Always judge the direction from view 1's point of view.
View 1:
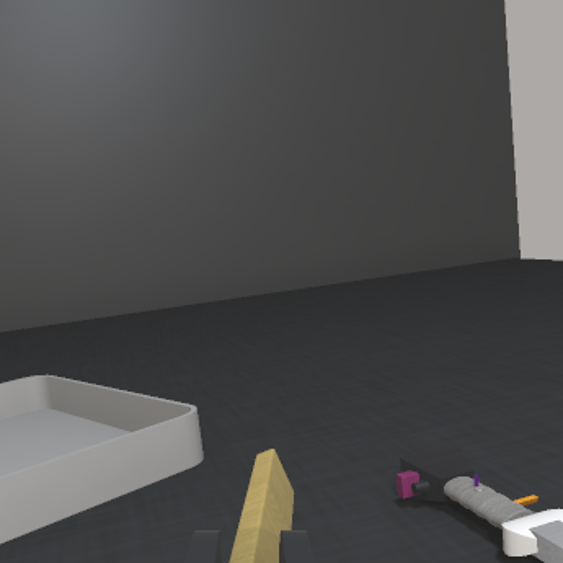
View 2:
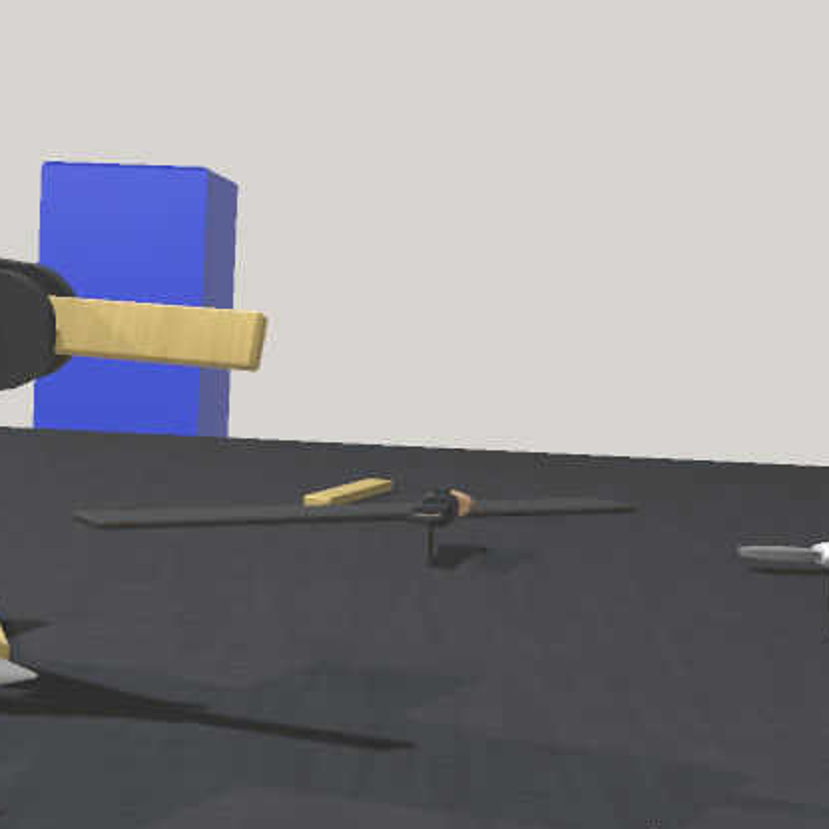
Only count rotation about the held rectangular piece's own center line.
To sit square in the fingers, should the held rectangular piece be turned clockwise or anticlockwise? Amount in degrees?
Clockwise, 25°
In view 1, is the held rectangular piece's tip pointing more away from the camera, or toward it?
Away
